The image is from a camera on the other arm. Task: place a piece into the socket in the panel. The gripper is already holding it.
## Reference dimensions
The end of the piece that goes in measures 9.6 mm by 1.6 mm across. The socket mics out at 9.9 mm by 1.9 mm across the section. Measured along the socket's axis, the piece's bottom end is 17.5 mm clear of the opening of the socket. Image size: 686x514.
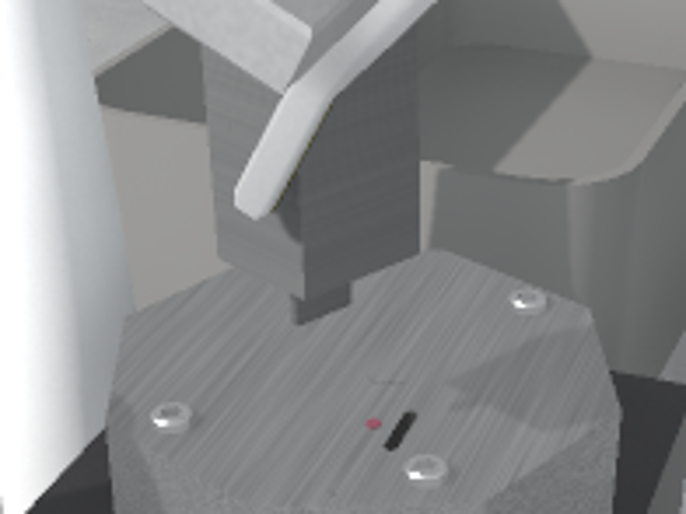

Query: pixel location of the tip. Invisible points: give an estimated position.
(321, 313)
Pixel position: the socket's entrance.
(400, 430)
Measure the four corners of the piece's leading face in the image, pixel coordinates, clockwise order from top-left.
(290, 323), (344, 300), (352, 304), (298, 326)
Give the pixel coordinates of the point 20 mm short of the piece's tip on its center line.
(314, 164)
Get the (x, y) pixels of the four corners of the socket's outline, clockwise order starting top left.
(406, 410), (419, 413), (395, 451), (381, 448)
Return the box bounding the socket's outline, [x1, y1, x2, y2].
[381, 410, 419, 451]
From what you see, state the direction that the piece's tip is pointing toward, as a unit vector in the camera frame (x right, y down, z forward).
[0.05, 0.87, 0.49]
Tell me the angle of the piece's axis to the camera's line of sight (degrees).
63°
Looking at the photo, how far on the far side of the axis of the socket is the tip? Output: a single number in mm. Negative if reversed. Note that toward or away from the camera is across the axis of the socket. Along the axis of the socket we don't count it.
0.2
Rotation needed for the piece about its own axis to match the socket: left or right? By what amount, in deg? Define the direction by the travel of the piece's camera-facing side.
right, 28°
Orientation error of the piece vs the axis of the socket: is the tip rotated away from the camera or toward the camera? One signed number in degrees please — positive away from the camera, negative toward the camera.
-2
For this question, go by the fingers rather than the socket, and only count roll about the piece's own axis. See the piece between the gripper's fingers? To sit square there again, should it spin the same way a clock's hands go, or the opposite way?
It should spin the opposite way to a clock's hands, by 28°.
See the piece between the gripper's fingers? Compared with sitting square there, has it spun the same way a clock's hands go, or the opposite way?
It has spun the same way as a clock's hands, by 28°.
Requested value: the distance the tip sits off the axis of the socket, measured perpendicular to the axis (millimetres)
10.1 mm
